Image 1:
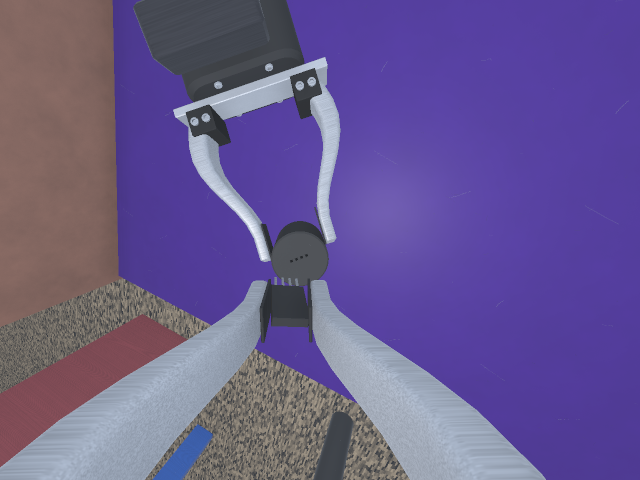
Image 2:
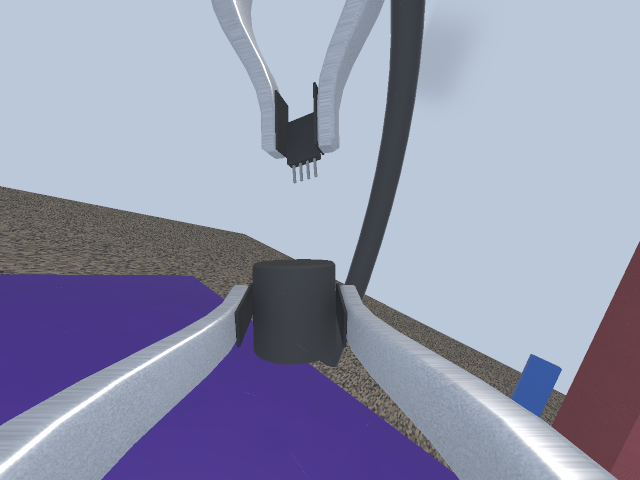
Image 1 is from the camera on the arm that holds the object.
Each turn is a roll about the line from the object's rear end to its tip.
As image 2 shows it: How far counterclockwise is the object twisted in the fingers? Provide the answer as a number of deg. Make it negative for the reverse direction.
10
